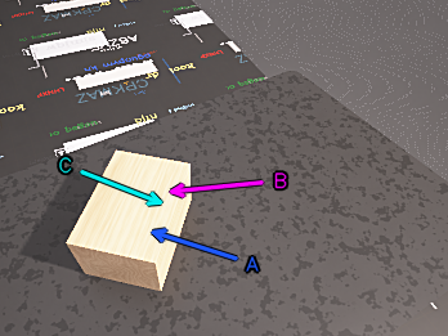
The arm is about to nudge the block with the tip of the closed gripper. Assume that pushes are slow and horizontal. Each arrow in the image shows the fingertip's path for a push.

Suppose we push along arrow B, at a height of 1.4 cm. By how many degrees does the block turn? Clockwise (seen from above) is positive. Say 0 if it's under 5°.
-18
